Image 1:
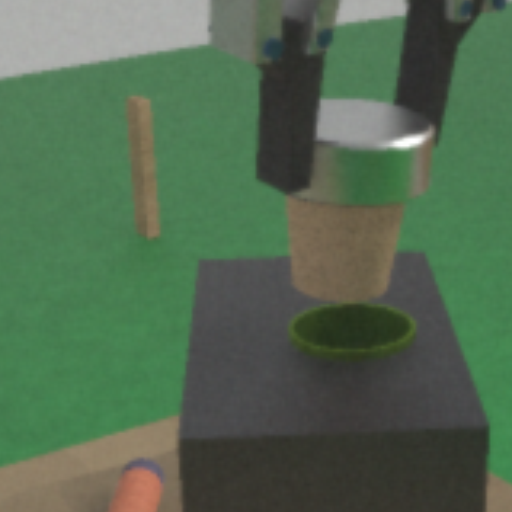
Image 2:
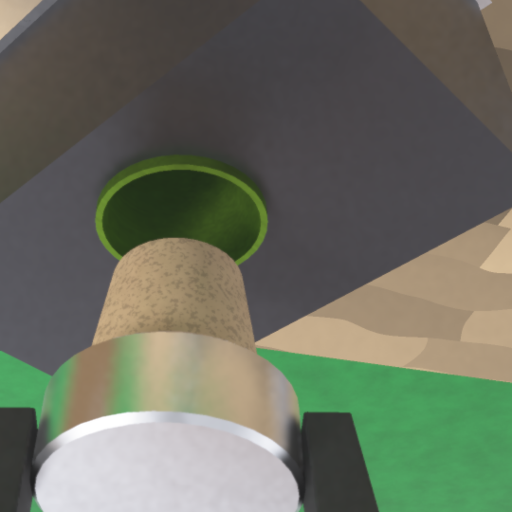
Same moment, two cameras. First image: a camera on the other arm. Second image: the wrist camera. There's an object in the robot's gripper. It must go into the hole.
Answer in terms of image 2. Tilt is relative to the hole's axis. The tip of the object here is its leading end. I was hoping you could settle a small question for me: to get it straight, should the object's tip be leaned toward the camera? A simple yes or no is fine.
Yes
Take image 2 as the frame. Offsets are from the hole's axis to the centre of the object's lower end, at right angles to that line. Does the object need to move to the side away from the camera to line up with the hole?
No
